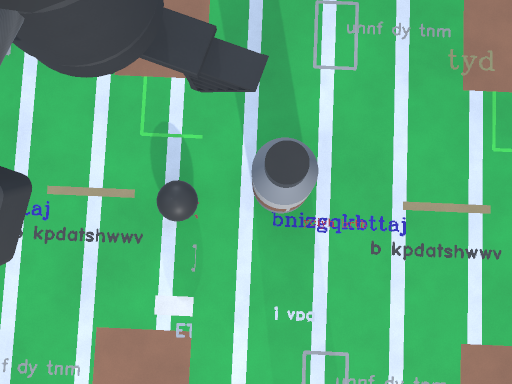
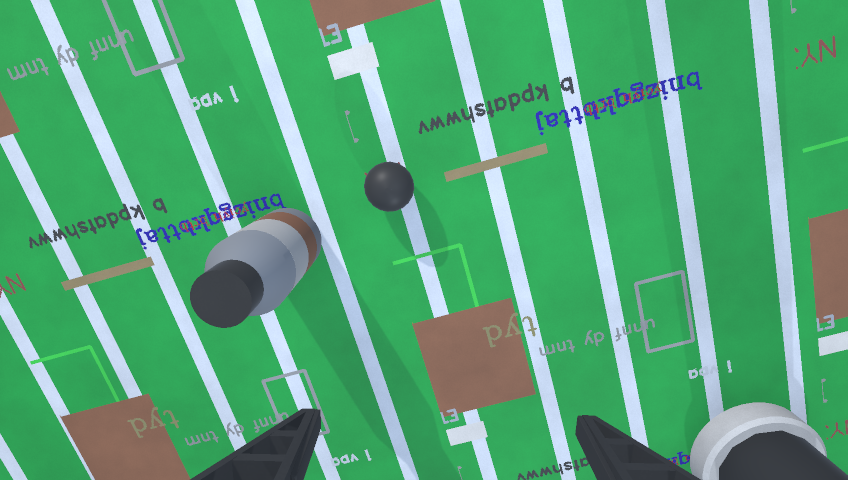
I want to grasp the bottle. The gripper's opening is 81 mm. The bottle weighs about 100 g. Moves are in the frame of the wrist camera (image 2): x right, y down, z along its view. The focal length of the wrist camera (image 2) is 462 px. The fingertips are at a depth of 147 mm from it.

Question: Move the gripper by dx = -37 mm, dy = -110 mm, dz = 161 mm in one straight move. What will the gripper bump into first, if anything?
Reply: The table

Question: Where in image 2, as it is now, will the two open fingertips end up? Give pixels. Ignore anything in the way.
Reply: (320, 159) and (441, 162)
